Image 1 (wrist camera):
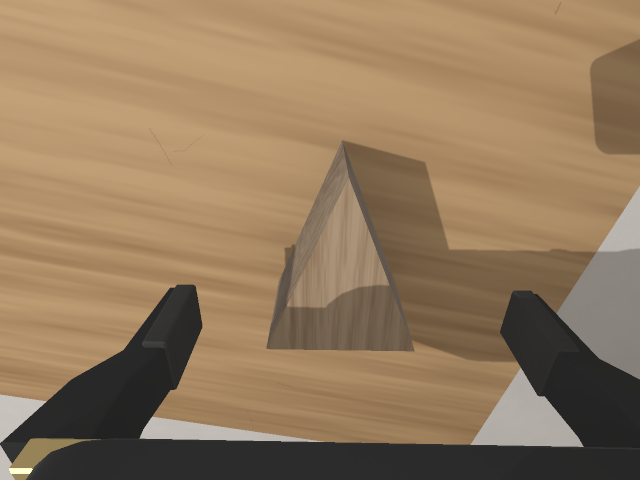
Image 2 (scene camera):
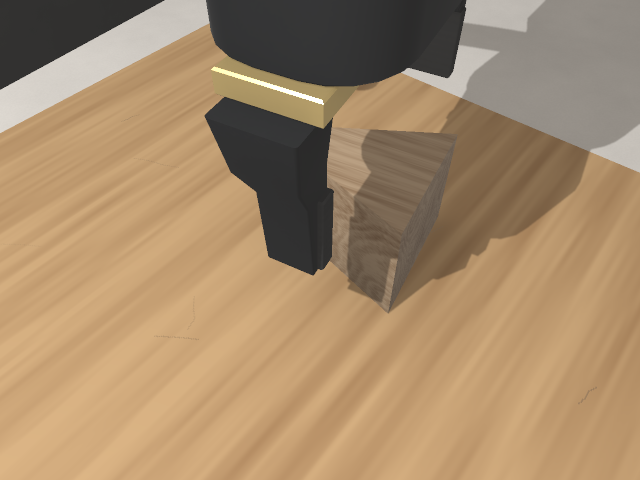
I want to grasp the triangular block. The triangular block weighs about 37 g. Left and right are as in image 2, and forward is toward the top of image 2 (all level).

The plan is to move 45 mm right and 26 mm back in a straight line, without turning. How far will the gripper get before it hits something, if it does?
All the way
